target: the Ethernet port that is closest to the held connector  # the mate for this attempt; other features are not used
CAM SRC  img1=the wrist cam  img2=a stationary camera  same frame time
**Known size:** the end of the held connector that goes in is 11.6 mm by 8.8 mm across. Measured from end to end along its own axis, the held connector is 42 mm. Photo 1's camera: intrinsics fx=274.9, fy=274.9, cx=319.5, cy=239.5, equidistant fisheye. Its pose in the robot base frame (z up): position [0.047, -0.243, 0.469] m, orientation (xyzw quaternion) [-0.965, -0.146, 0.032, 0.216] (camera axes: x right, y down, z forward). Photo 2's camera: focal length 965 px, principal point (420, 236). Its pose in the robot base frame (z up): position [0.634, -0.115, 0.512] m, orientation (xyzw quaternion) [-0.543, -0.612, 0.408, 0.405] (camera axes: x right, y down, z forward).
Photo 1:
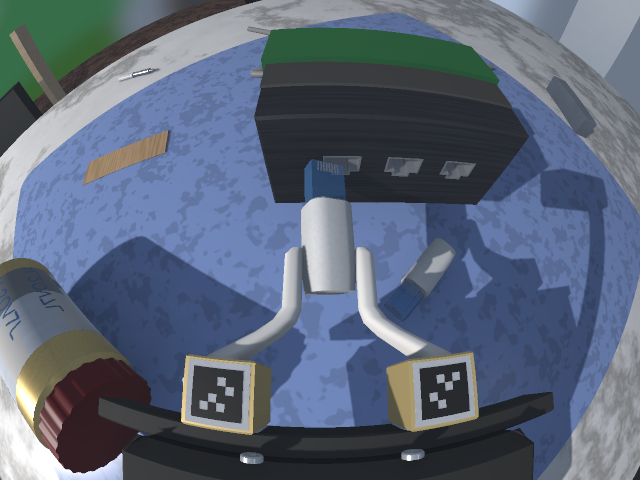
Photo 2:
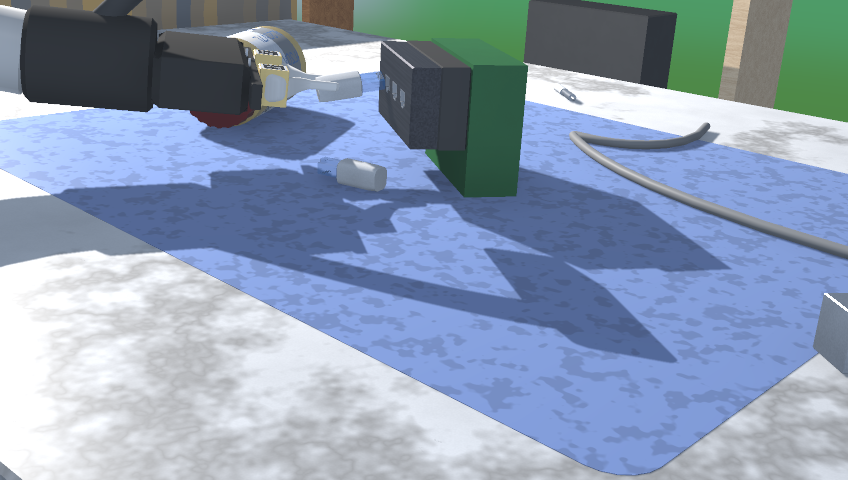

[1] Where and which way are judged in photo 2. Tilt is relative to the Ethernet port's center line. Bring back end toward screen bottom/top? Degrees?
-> Toward screen top, 9°
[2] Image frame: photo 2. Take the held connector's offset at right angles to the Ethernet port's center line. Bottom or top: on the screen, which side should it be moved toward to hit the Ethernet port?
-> bottom
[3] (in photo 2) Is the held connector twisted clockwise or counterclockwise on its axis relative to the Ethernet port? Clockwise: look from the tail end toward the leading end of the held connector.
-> clockwise
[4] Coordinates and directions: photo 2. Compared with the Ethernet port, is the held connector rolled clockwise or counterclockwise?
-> clockwise
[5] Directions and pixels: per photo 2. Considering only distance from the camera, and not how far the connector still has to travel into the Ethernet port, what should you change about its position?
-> Move it closer to the camera
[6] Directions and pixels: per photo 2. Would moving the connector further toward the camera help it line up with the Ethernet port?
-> Yes
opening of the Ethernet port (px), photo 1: (341, 163)
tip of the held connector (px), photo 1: (323, 166)
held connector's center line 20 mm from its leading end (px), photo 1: (326, 221)
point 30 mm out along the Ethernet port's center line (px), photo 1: (347, 242)
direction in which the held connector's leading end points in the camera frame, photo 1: [-0.04, -0.96, 0.28]
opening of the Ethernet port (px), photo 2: (387, 82)
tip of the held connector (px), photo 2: (383, 79)
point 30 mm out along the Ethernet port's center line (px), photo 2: (340, 81)
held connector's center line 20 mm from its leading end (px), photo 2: (352, 84)
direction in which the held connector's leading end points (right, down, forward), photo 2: [0.96, -0.18, 0.20]
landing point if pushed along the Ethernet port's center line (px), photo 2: (385, 79)
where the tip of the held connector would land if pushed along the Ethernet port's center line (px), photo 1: (323, 163)
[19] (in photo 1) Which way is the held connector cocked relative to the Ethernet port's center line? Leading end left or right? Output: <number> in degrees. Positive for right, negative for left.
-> -1
